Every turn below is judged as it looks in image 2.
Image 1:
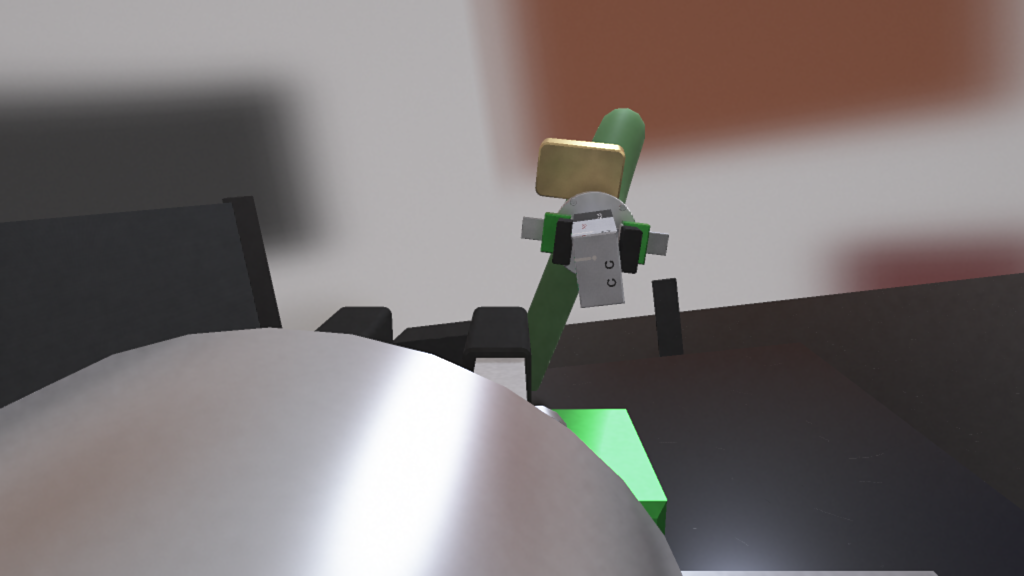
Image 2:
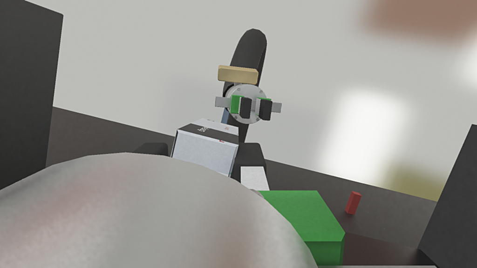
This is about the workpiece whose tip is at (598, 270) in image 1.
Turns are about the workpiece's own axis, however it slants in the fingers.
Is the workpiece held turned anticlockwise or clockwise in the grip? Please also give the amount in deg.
15° clockwise
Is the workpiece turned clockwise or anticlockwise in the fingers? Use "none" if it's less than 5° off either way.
clockwise
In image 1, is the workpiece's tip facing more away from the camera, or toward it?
toward
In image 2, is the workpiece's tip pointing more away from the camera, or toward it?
away
